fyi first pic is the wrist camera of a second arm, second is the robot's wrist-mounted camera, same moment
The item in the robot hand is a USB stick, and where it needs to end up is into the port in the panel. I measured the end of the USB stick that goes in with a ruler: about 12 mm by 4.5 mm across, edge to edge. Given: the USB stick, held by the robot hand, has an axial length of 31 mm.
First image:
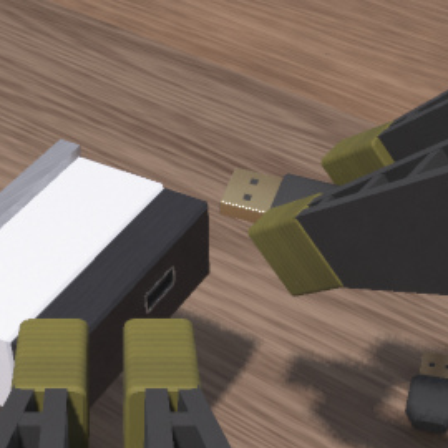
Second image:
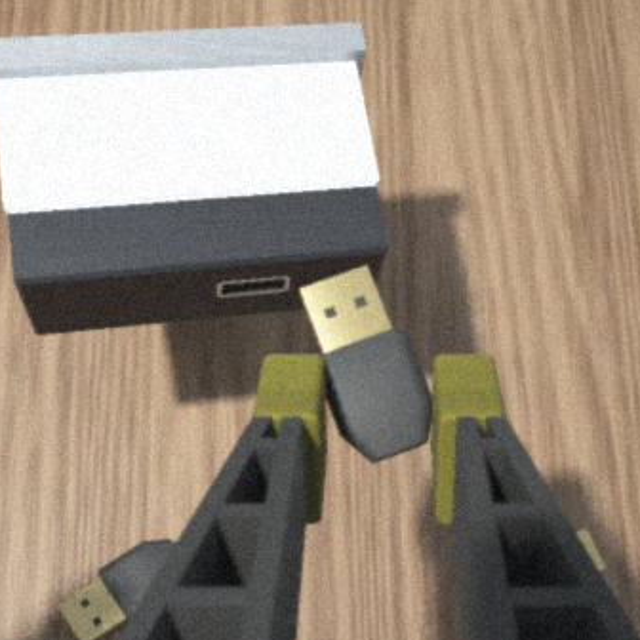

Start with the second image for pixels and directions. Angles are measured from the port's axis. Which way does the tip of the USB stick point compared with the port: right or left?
Left

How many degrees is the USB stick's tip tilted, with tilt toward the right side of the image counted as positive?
-11°

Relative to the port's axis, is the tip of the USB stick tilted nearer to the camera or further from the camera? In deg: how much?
nearer, 6°

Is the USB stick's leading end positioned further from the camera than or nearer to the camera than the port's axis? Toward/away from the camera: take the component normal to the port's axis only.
nearer

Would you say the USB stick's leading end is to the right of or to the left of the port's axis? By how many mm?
right, 14 mm

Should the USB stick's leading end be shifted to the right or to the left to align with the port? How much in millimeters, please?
left, 14 mm

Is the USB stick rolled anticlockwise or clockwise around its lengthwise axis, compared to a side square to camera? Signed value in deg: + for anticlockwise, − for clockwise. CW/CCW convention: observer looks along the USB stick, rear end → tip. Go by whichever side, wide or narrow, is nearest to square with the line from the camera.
-7

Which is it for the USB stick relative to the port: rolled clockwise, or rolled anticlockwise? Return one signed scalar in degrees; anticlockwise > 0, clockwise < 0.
8

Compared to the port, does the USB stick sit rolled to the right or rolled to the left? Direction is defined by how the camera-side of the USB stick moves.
left
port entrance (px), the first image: [160, 289]
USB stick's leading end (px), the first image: [227, 190]
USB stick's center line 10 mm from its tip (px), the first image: [267, 200]
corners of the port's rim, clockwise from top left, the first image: [172, 268], [173, 282], [147, 311], [146, 296]
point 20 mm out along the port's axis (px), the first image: [227, 314]
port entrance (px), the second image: [253, 286]
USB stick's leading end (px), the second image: [333, 280]
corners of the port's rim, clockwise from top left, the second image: [221, 284], [286, 278], [284, 289], [221, 295]
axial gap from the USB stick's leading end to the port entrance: 14 mm
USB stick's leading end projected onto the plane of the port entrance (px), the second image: [319, 206]
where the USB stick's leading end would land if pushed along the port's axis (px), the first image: [177, 174]
